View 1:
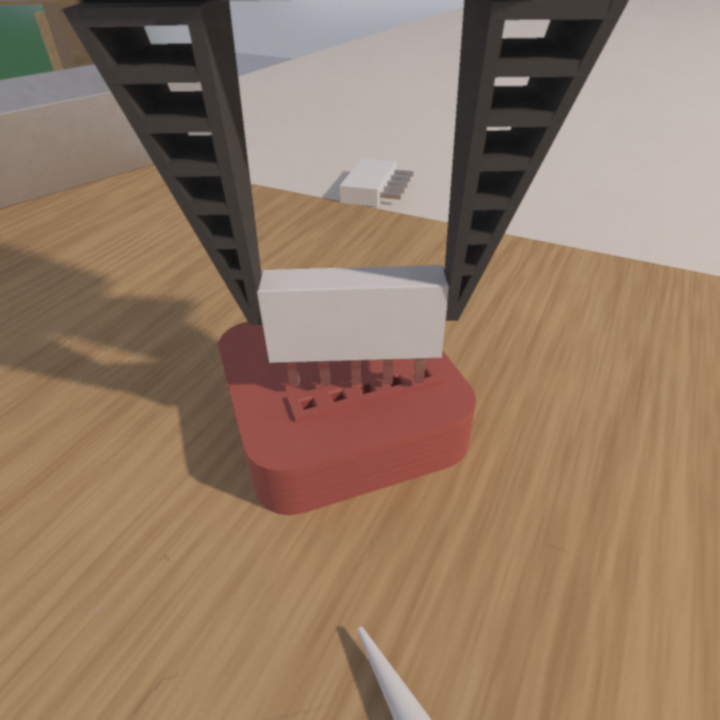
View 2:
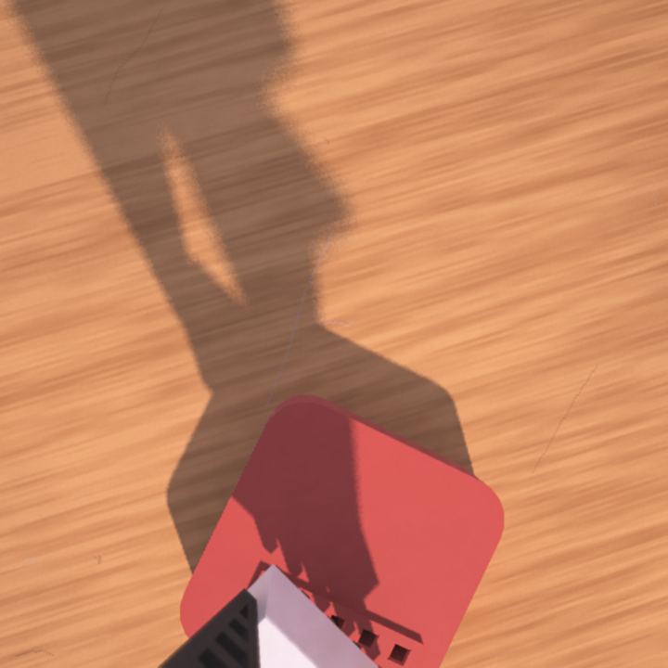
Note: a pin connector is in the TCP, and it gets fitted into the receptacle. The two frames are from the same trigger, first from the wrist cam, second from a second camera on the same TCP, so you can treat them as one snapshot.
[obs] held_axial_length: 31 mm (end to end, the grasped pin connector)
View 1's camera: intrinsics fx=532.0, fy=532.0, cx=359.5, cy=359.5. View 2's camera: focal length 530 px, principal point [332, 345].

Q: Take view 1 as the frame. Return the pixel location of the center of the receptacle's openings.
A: [366, 387]

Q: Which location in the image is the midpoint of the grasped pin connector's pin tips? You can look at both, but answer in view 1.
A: [356, 381]

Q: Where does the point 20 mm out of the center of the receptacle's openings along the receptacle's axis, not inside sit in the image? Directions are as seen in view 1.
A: [366, 325]

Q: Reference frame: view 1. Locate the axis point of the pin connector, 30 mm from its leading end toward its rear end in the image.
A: [352, 281]

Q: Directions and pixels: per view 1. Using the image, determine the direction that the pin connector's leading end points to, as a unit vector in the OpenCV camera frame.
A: [0.02, 0.77, 0.64]

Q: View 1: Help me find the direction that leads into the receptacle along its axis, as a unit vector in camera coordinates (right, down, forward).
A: [0.02, 0.77, 0.64]

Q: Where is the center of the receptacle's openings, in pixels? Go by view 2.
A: [335, 625]

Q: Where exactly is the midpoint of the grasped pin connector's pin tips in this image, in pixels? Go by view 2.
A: [327, 622]

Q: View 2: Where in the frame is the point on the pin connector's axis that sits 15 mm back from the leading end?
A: [330, 663]

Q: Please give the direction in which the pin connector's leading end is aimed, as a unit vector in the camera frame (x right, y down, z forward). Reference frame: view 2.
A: [-0.05, 0.00, 1.00]

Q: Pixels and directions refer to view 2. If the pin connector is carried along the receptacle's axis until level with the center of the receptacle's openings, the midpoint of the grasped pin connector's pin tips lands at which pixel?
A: [327, 617]

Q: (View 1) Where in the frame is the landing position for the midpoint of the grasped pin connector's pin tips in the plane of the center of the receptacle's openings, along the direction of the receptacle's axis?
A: [356, 388]

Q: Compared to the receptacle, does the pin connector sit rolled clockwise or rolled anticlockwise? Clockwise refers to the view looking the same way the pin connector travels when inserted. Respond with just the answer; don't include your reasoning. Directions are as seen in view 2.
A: Clockwise

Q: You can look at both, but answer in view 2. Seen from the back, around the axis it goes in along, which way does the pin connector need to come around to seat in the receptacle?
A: Counterclockwise

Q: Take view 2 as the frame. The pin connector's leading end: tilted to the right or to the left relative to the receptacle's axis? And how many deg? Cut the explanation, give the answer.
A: Right, 0.4 degrees

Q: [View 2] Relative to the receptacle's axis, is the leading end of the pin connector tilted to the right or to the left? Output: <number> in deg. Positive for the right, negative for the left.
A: 0.4

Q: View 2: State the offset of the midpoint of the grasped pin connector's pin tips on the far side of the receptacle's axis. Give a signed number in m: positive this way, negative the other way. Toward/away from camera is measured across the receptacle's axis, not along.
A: -0.002

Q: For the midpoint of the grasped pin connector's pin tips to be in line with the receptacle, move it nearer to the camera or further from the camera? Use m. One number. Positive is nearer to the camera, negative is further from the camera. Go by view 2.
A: -0.002

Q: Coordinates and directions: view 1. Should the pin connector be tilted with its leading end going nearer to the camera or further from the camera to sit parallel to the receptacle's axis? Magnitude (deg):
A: Nearer, 0.2 degrees

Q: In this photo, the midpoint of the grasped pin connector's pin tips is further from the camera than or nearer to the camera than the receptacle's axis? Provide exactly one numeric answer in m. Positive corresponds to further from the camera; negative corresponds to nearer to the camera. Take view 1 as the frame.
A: 0.000
